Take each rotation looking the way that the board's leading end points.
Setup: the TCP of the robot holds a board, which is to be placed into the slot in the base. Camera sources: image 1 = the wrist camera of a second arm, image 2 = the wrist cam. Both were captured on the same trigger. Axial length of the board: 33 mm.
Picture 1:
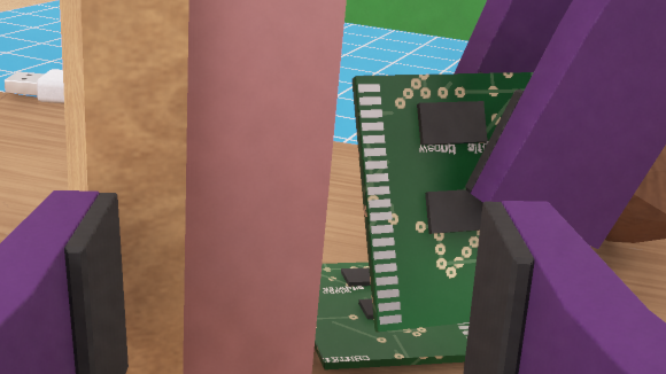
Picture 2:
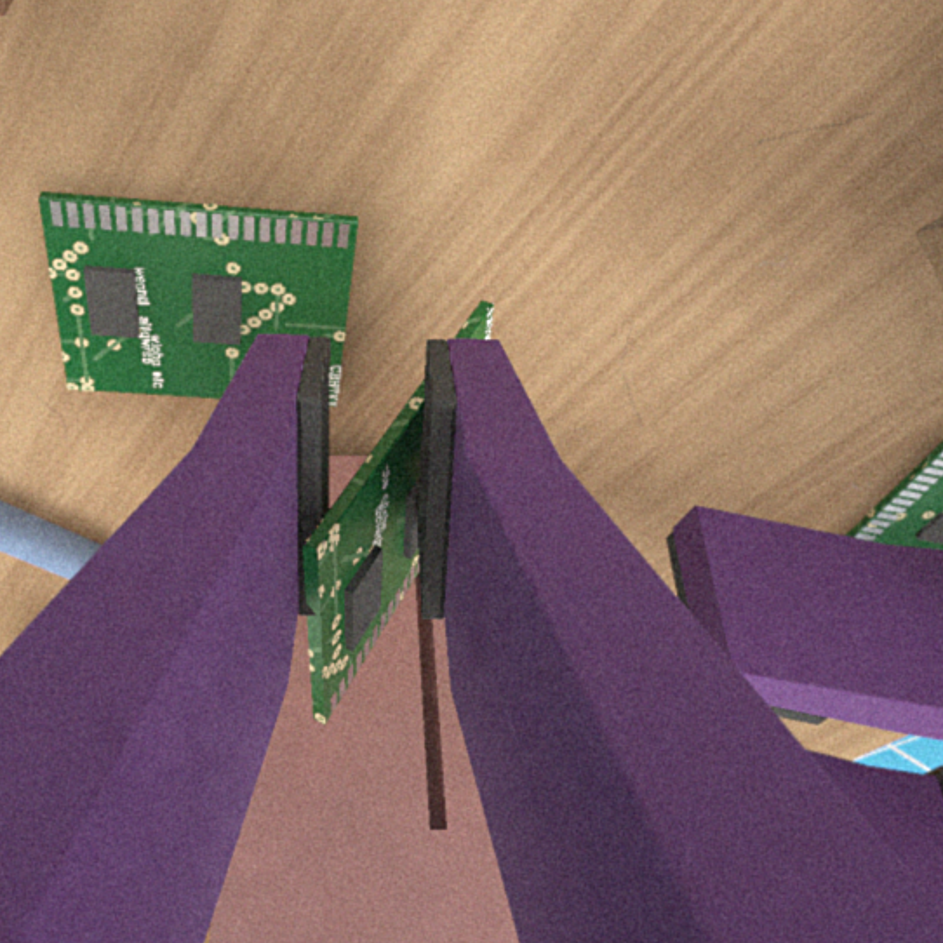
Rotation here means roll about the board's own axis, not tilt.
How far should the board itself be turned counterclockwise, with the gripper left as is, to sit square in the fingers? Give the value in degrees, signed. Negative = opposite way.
27
